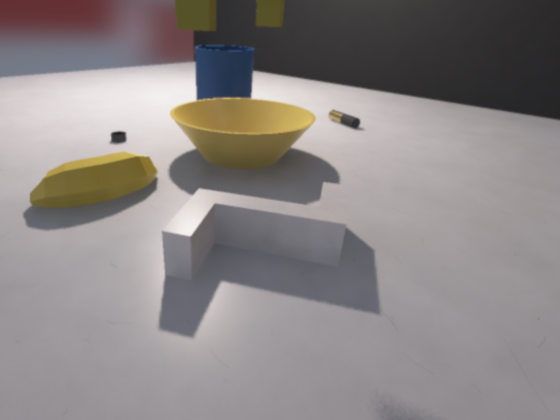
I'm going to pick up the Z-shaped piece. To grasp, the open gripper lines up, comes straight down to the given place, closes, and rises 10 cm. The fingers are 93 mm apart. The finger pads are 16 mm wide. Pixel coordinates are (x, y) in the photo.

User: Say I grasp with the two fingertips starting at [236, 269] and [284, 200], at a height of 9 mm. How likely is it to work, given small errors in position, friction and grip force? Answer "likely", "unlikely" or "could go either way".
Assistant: likely
